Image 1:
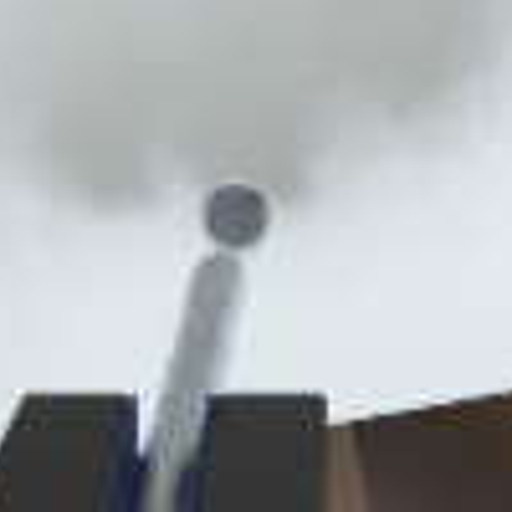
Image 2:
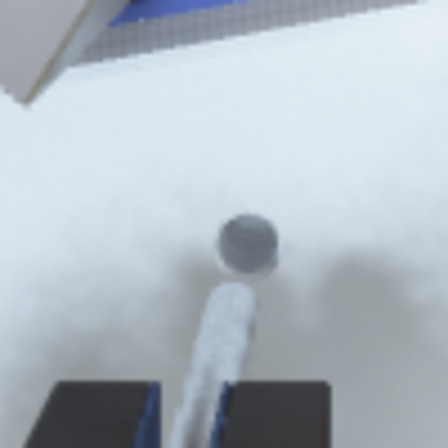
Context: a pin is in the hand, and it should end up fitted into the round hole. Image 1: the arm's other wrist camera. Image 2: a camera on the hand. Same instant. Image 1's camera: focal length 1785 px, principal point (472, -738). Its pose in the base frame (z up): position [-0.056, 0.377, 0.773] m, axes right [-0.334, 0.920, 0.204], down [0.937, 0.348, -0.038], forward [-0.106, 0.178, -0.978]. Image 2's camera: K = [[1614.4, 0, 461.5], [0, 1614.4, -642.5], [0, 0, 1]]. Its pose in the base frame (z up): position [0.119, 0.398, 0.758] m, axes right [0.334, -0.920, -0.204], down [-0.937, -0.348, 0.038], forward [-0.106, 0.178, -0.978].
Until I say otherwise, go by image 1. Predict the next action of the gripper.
It's lined up and straight, so push it straight in.
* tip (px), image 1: (219, 281)
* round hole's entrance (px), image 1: (235, 220)
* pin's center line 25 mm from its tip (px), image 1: (167, 488)
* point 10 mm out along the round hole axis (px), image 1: (219, 284)
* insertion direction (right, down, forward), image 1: [0.00, 0.00, 1.00]
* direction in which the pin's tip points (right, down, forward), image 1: [0.00, 0.00, 1.00]
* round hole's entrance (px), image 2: (246, 246)
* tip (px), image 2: (232, 309)
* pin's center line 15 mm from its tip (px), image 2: (206, 416)
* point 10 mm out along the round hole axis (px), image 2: (231, 306)
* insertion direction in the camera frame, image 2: [0.00, 0.00, 1.00]
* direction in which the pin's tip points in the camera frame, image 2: [0.00, 0.00, 1.00]
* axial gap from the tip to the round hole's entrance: 10.0 mm
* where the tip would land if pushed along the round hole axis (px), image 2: (246, 249)
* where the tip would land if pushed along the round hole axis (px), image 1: (235, 217)
